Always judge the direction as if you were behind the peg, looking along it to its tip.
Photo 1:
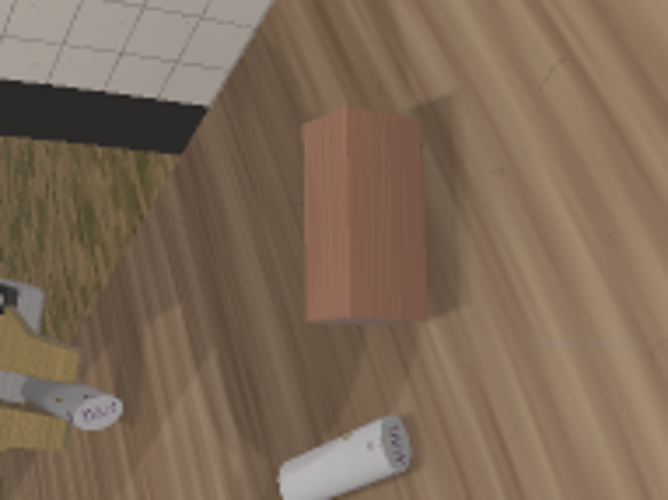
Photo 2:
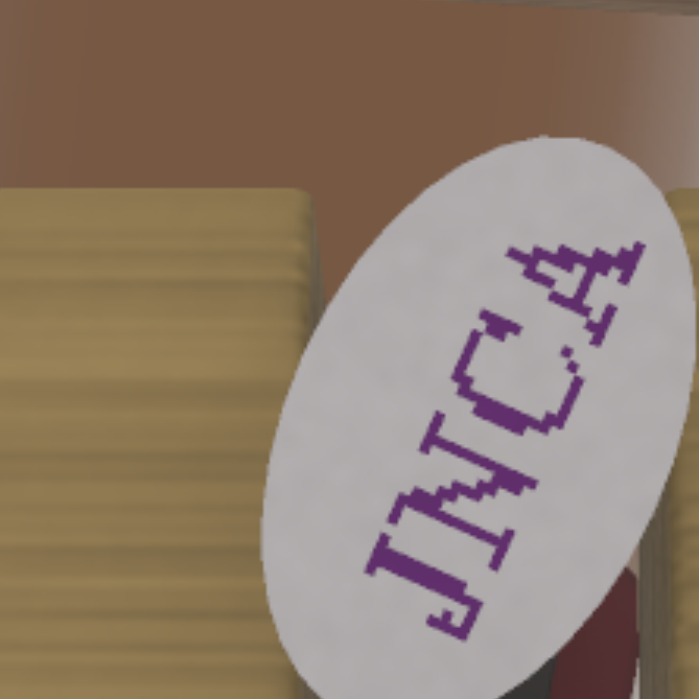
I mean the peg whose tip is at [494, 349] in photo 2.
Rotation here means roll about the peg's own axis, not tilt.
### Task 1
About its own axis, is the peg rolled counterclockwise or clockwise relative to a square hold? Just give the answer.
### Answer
clockwise
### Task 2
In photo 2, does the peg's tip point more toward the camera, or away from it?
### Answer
away
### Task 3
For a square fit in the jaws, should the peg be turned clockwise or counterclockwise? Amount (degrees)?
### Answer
24° counterclockwise
